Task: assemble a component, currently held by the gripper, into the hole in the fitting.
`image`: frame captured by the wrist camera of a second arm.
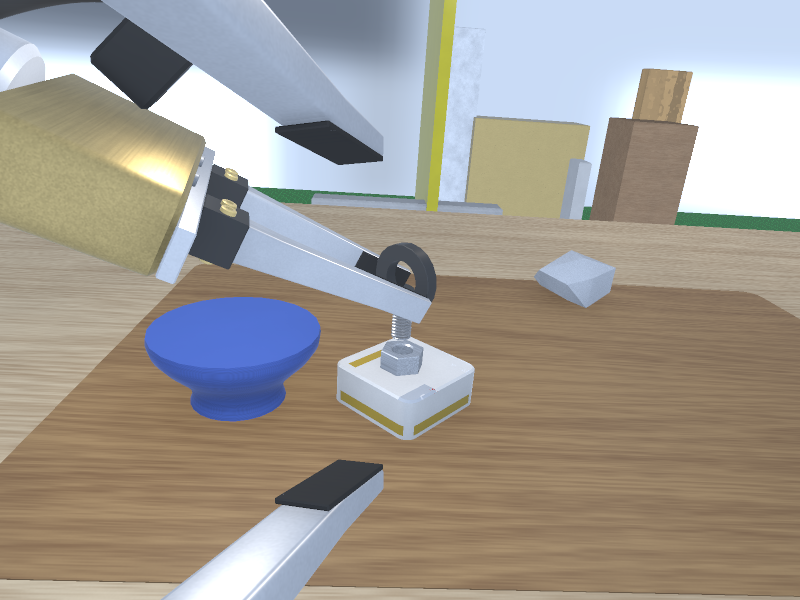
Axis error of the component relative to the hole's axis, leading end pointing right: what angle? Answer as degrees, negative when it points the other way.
0
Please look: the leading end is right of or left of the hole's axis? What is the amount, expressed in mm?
Left, 1.3 mm
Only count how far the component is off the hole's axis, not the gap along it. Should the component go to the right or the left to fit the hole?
It should go to the right.
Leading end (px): [400, 336]
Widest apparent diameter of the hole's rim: 21 px
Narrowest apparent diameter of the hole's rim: 10 px
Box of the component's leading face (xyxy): [391, 332, 410, 340]
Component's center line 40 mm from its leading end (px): [406, 258]
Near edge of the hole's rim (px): [402, 353]
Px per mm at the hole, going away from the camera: 0.9
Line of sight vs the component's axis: 65°
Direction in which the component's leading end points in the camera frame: [-0.07, 0.93, 0.36]
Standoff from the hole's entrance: 6.4 mm
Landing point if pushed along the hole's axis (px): [400, 347]
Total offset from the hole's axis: 1.6 mm
